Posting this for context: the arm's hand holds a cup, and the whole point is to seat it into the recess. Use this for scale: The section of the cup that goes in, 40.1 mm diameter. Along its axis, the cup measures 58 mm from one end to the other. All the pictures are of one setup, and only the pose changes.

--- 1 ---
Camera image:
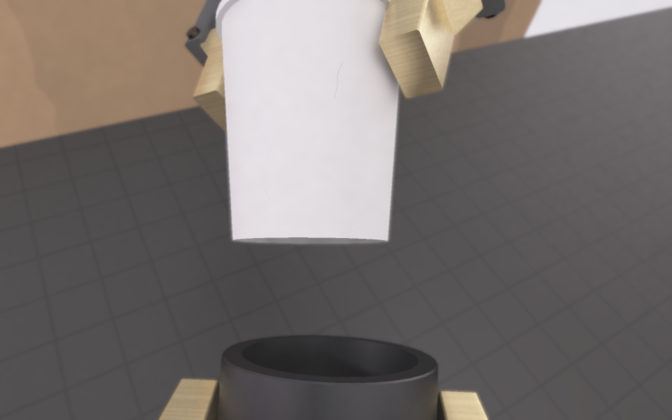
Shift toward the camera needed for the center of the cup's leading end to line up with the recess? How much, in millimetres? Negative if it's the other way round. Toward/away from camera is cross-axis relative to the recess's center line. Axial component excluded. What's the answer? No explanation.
-2.5
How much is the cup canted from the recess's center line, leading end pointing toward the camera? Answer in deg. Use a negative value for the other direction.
+1
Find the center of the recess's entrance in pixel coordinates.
[330, 353]
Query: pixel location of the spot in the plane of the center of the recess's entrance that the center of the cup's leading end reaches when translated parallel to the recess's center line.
[305, 354]
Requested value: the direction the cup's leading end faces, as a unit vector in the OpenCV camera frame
[0.00, 0.99, -0.11]

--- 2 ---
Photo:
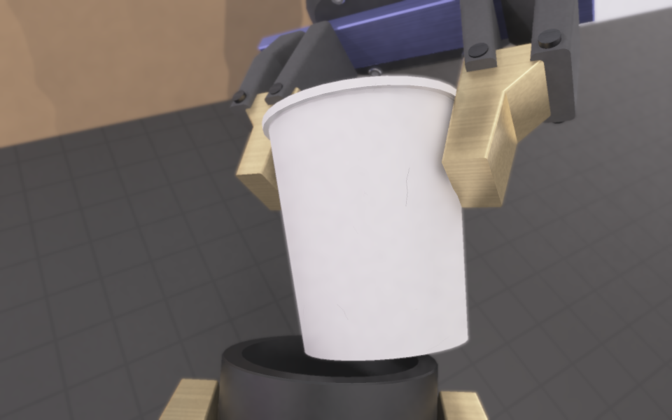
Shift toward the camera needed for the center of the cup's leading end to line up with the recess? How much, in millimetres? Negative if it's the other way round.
-5.2
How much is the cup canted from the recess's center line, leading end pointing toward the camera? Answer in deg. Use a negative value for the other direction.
+1
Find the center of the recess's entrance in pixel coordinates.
[330, 353]
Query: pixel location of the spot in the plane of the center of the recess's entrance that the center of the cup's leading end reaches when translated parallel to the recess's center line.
[384, 361]
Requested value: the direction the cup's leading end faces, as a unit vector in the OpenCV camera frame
[0.10, 0.99, -0.13]

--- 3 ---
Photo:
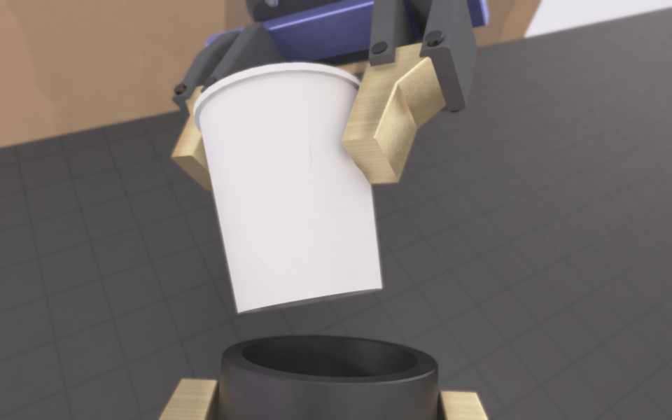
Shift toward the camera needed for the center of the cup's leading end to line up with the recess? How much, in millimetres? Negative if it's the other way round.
+6.5
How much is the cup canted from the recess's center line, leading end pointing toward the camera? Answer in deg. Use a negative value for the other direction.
+7
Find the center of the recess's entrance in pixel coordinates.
[330, 353]
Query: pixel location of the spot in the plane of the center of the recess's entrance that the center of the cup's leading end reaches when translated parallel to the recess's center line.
[308, 347]
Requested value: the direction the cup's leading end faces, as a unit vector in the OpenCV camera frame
[0.17, 0.96, -0.22]

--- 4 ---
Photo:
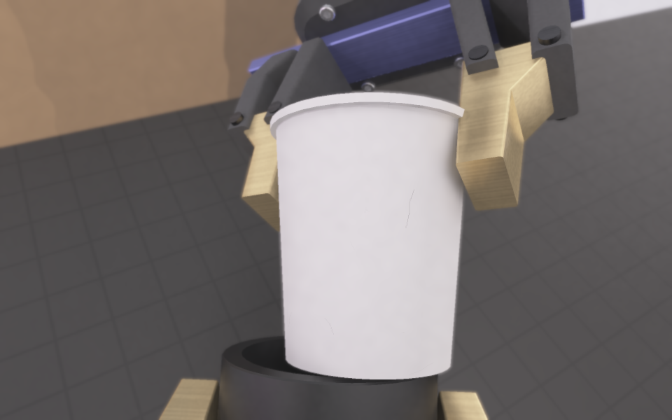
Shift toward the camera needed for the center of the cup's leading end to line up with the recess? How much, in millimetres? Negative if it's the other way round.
-6.2
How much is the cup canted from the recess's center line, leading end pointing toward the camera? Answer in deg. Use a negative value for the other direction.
+1
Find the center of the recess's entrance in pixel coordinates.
[330, 353]
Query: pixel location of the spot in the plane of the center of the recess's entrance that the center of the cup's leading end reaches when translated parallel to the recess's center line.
[367, 361]
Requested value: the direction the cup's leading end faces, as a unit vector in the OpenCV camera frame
[-0.02, 0.99, -0.11]

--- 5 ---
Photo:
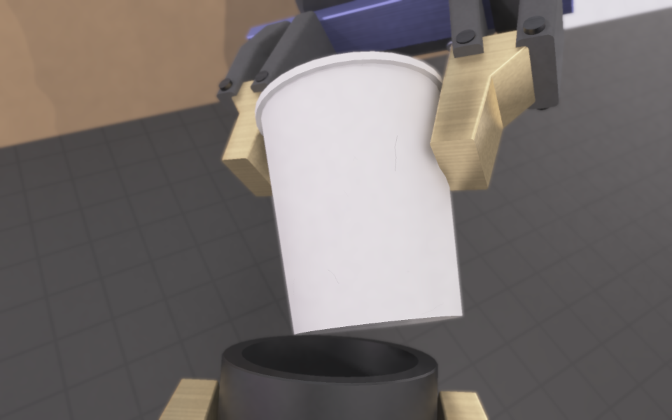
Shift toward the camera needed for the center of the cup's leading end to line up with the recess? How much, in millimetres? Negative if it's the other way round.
-10.0
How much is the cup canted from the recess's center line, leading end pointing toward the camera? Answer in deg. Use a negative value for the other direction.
+11
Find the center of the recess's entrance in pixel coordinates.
[330, 353]
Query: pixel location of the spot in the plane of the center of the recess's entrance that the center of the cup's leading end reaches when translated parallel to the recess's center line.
[376, 365]
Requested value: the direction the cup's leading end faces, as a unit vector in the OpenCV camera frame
[0.10, 0.95, -0.29]

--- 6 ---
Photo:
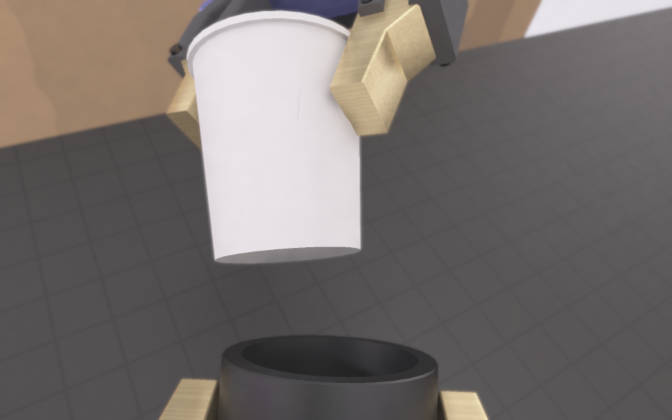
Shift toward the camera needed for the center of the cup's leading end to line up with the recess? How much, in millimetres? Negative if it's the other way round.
+6.1
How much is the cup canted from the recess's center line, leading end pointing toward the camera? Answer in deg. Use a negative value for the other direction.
+5
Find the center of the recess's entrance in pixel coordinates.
[330, 353]
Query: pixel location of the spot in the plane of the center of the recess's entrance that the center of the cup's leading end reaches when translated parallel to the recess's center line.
[283, 347]
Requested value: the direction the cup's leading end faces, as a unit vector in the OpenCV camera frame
[0.08, 0.98, -0.18]

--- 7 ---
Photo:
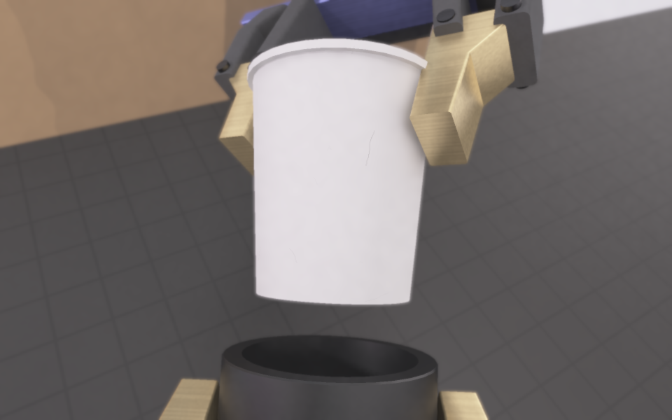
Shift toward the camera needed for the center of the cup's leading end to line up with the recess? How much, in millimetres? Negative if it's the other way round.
0.0
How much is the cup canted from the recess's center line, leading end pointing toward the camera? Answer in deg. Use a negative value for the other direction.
0
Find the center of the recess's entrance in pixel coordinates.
[330, 353]
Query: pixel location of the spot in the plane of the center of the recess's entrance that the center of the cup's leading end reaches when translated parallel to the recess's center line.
[330, 353]
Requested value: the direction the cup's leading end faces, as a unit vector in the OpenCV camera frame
[-0.05, 0.99, -0.10]
